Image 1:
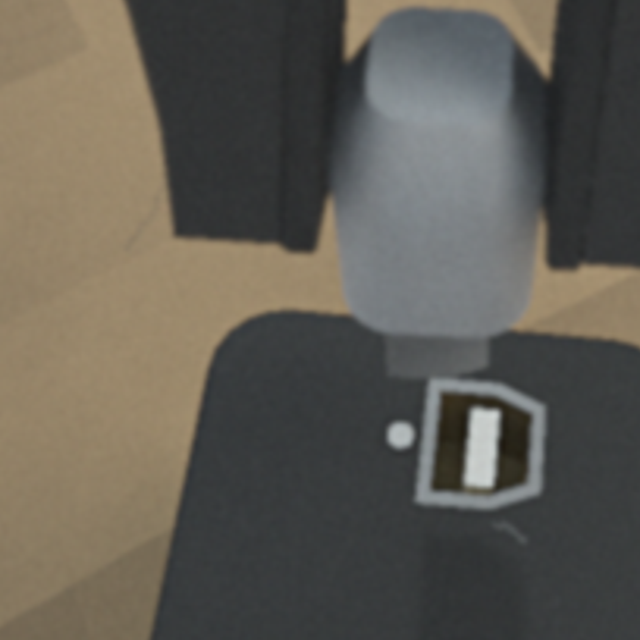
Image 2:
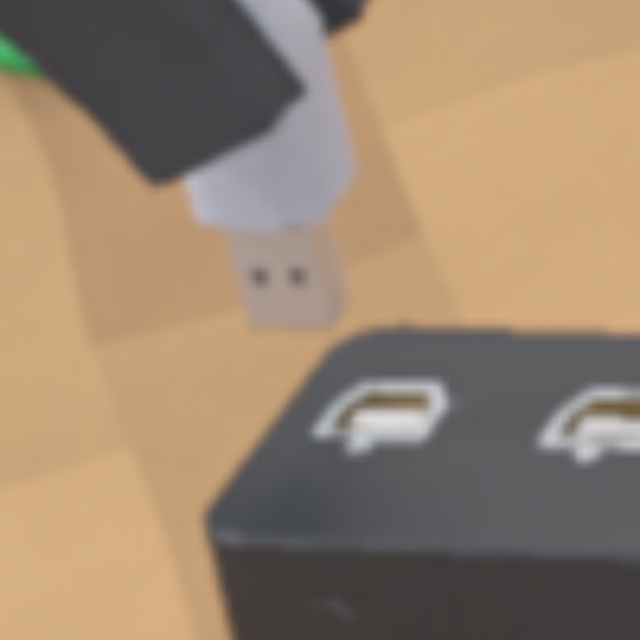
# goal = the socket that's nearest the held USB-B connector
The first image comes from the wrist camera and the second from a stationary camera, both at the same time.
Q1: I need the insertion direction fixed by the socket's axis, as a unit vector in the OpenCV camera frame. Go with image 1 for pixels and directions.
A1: [-0.09, 0.58, 0.81]
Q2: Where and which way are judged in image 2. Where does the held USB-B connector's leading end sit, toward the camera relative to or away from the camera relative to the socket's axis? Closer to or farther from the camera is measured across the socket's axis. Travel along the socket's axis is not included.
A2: toward
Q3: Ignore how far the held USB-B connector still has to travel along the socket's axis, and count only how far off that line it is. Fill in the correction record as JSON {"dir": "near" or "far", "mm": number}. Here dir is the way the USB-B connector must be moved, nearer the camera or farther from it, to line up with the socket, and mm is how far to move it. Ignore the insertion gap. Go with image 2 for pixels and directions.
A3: {"dir": "far", "mm": 2.2}
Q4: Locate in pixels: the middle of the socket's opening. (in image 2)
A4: [386, 411]
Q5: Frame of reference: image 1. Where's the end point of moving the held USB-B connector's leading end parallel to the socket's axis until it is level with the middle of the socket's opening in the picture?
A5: [435, 398]
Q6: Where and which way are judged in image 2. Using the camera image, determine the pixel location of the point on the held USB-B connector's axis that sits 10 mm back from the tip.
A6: [281, 214]
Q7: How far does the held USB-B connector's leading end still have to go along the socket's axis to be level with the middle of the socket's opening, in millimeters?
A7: 13.1 mm
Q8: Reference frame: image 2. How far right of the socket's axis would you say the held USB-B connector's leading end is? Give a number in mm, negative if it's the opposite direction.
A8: -5.1
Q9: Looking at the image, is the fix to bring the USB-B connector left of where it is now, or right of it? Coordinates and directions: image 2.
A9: The fix is to bring it right.
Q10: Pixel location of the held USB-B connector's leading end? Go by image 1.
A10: [440, 331]
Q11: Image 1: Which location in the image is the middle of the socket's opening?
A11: [482, 443]
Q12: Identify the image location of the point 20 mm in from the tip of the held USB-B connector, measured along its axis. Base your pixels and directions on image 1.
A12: [440, 192]
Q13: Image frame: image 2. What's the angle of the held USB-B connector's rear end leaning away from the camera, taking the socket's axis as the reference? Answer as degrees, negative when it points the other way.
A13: -1.4
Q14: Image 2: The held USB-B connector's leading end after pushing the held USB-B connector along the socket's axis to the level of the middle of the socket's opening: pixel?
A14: [332, 432]
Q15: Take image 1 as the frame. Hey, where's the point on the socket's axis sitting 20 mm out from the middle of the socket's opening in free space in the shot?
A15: [499, 340]
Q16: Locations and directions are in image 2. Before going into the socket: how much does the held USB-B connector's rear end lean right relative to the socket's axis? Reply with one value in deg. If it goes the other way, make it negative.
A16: -1.8
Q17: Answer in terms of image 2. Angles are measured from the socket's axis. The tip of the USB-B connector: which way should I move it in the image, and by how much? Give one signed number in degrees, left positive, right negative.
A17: 1.8°
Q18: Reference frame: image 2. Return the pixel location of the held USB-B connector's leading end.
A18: [306, 309]
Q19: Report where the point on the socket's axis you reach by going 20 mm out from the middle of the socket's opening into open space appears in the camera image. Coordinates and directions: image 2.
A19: [346, 221]
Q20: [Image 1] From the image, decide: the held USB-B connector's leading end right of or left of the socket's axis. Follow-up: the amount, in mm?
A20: 4.3 mm left
